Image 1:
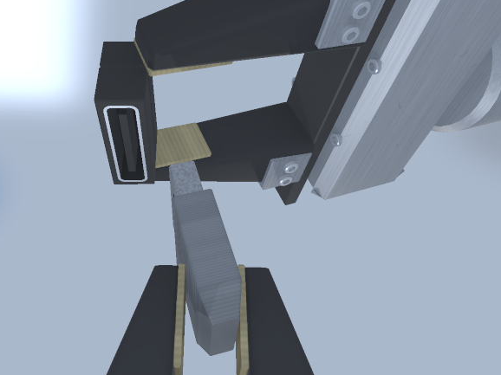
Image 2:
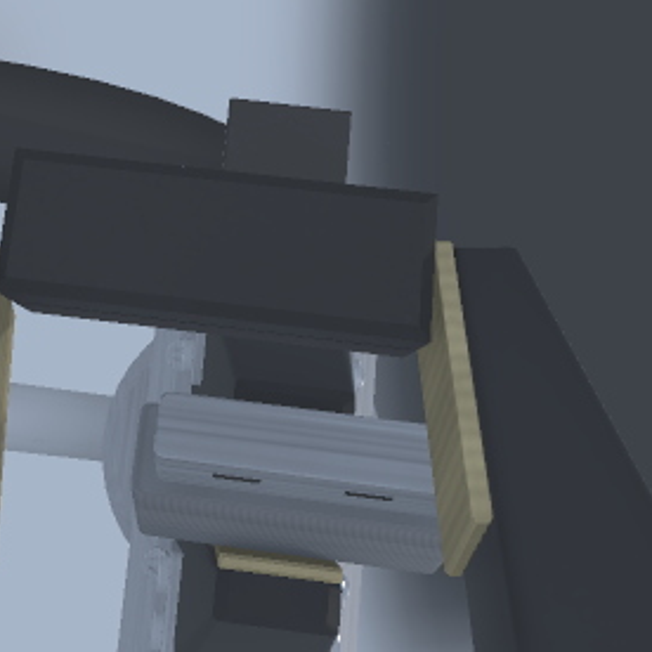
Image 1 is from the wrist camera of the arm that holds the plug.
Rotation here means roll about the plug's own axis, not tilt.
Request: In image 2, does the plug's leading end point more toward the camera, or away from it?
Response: Toward
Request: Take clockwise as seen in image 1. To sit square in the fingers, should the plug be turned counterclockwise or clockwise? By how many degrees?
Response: 0°
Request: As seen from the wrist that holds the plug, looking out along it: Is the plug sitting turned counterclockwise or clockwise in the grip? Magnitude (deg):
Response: 0°
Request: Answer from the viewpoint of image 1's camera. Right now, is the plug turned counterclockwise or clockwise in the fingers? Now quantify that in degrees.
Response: 0°
